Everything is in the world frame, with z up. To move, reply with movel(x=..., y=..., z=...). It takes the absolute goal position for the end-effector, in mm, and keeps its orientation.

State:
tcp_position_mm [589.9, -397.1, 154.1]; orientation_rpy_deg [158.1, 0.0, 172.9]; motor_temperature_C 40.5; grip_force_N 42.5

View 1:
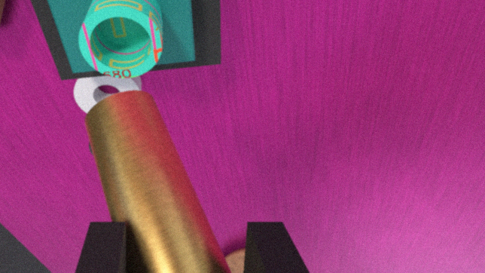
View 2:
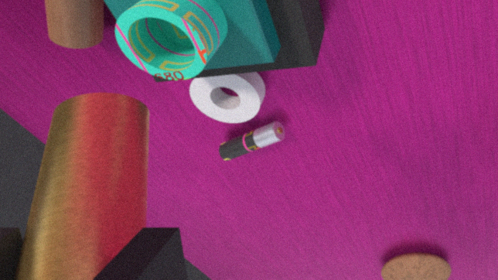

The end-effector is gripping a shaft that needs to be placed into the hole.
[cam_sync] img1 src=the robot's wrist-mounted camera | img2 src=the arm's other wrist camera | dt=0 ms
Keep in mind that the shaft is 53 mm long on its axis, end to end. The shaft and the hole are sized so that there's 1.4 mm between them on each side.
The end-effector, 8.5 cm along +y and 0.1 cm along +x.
movel(x=590.9, y=-312.1, z=154.1)

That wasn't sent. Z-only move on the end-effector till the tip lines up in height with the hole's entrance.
movel(x=589.9, y=-397.1, z=118.6)
